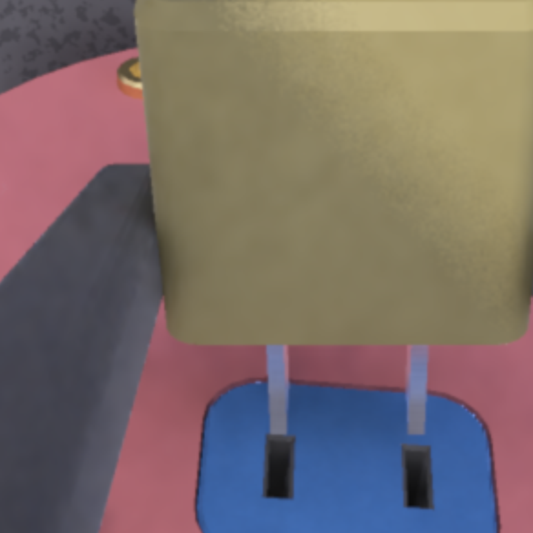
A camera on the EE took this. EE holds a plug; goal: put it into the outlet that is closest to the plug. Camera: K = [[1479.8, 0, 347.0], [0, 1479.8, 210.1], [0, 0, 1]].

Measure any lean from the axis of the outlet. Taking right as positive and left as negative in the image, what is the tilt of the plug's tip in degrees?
7°
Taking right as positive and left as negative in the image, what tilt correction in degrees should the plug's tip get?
-7°
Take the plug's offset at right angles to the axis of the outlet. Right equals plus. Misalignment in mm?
-1 mm
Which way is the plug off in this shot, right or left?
It's off to the left.
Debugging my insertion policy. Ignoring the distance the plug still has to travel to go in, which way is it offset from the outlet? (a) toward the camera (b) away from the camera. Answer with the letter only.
b
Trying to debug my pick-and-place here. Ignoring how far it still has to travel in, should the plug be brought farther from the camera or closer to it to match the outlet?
Closer
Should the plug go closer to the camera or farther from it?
Closer
